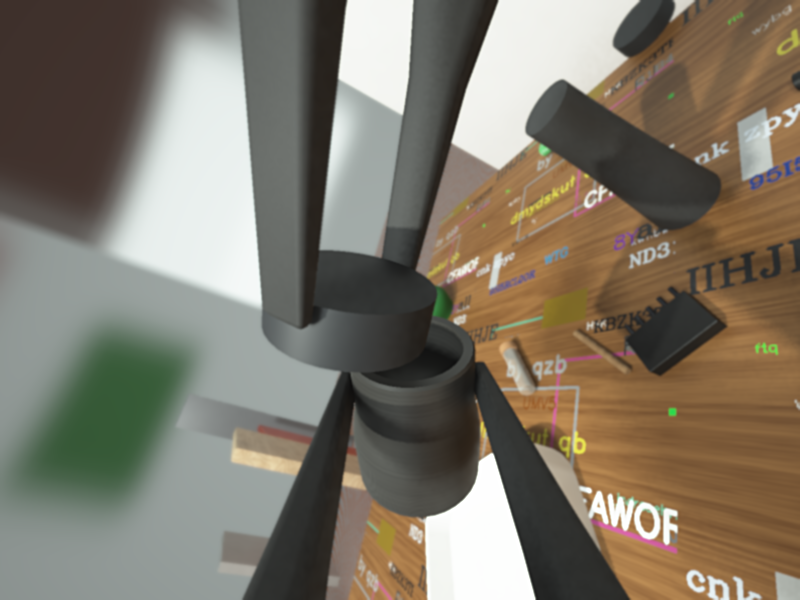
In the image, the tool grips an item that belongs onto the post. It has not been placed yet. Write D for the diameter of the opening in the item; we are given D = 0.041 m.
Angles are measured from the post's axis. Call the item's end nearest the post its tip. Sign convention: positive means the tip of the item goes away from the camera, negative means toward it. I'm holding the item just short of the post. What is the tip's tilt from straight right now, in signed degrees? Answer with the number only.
-5
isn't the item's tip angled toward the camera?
yes
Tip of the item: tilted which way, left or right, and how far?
15° to the left
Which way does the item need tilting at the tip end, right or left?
Right
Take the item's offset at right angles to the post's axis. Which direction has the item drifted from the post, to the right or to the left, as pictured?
It has drifted to the left.
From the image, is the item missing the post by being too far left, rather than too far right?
Yes
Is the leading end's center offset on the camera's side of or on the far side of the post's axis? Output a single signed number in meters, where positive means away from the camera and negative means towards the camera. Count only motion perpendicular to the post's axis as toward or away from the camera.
-0.0065
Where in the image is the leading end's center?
[347, 326]
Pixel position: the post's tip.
[411, 345]
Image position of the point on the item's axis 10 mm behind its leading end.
[351, 293]
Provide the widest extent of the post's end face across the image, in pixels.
123
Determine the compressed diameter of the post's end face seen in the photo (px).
73
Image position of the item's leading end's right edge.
[424, 334]
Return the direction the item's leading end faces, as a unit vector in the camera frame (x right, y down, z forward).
[-0.18, 0.90, 0.39]
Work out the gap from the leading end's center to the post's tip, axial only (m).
0.0142
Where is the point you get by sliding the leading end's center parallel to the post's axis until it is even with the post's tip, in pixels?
[353, 365]
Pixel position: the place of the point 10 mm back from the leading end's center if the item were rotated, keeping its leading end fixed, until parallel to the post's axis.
[341, 295]
